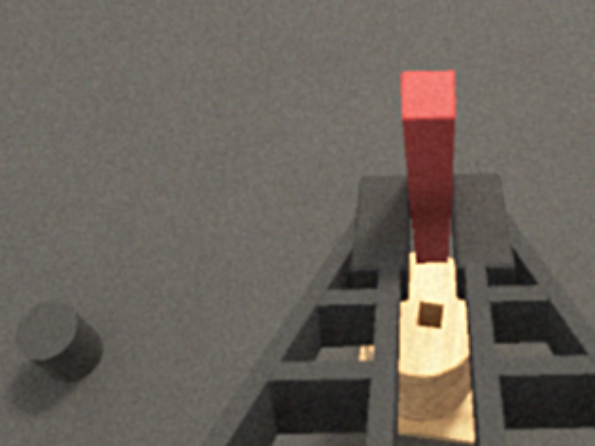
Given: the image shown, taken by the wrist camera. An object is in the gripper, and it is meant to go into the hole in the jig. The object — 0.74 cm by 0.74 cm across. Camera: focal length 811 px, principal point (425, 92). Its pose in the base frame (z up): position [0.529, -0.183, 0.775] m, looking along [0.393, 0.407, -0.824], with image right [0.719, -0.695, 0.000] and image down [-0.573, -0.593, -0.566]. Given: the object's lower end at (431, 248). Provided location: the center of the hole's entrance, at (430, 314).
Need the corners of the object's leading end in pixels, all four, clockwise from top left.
(415, 232), (447, 231), (448, 263), (415, 264)
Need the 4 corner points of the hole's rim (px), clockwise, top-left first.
(419, 300), (444, 304), (441, 329), (415, 325)
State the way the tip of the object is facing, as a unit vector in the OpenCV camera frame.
[0.01, 0.45, 0.89]
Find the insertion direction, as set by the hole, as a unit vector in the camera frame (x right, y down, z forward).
[0.00, 0.57, 0.82]
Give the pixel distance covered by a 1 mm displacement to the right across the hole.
3.3
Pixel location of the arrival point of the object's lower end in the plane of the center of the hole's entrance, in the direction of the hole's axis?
(430, 342)
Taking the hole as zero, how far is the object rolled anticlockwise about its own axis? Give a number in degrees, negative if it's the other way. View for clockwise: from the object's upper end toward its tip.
8.8
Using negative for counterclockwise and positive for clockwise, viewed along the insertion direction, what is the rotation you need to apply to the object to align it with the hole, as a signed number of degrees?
+8.8°
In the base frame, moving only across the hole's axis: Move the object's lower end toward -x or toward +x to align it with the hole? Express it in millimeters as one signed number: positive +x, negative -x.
5.7
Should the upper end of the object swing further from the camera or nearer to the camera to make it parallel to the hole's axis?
Further
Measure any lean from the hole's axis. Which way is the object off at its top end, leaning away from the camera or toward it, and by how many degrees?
Toward the camera, 8.0°
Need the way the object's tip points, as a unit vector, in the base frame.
[0.11, 0.09, -0.99]
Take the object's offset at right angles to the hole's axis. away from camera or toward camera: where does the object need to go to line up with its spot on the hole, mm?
away from camera, 8.1 mm
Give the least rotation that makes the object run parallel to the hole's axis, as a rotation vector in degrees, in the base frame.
[-5, 6, 0]
